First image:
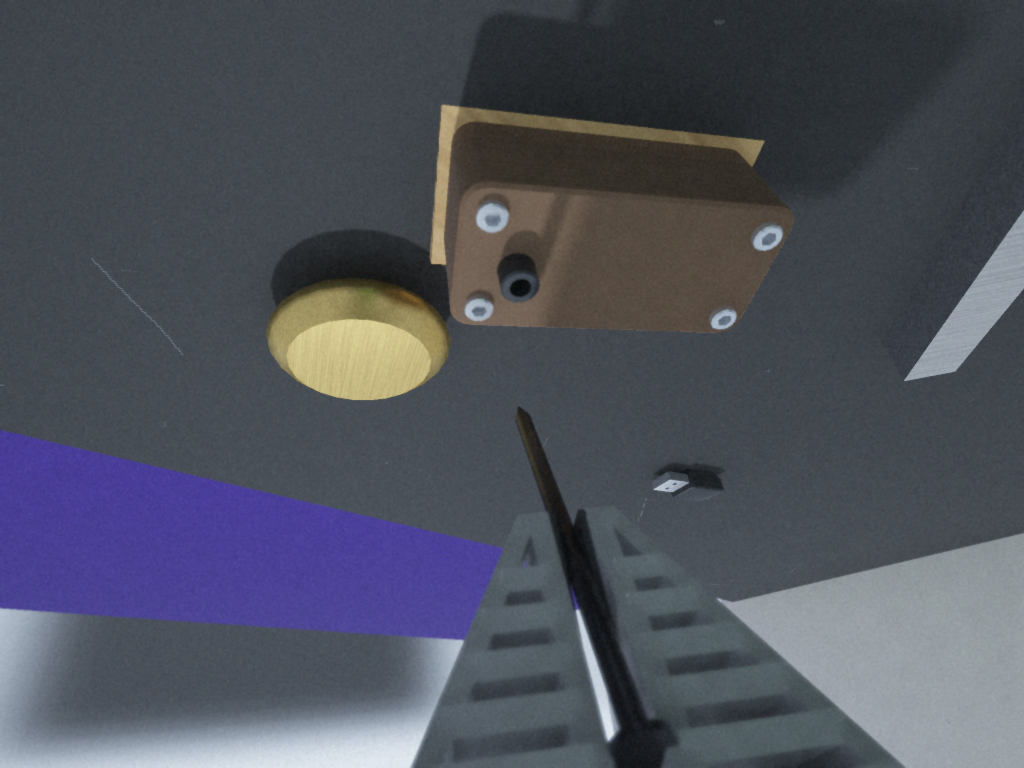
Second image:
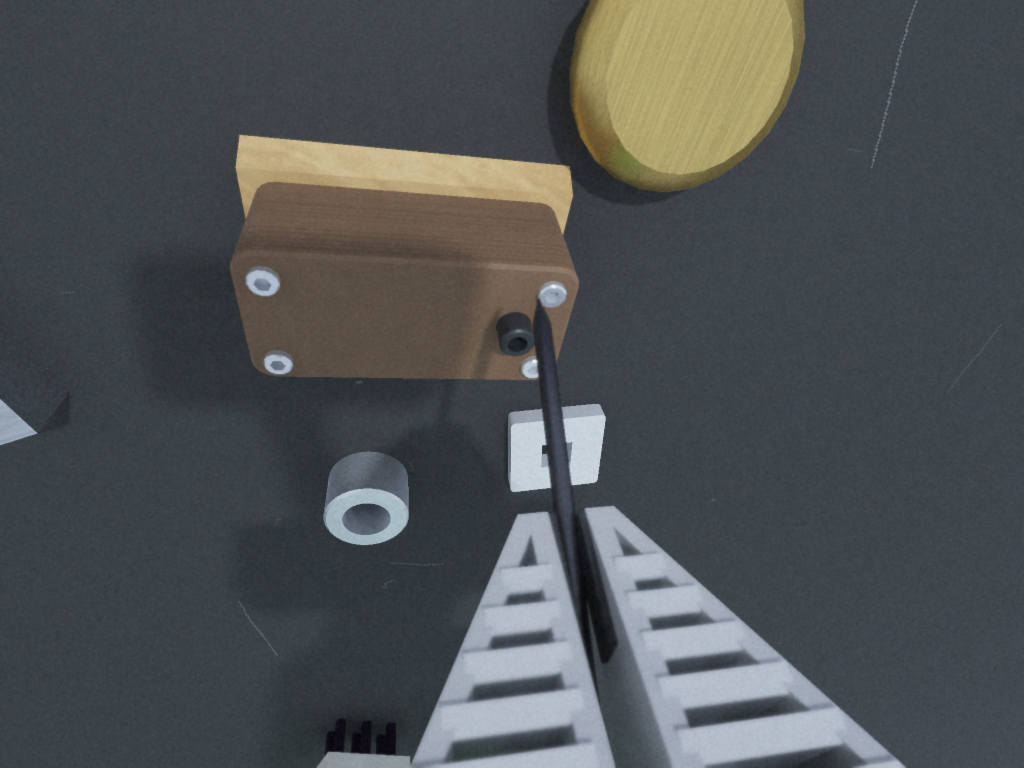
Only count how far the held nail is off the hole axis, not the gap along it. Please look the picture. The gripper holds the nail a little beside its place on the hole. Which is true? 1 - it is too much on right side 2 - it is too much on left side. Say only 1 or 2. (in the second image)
1
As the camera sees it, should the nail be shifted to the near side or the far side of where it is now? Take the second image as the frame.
the far side
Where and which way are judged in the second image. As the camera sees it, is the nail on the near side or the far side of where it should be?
the near side
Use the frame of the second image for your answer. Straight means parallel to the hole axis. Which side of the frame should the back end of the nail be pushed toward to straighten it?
Right
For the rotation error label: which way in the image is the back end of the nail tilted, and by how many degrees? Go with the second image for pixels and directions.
Left, 6°
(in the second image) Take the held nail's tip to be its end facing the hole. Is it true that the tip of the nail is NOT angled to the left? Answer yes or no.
yes
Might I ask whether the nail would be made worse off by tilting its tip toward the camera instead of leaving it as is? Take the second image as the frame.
Yes
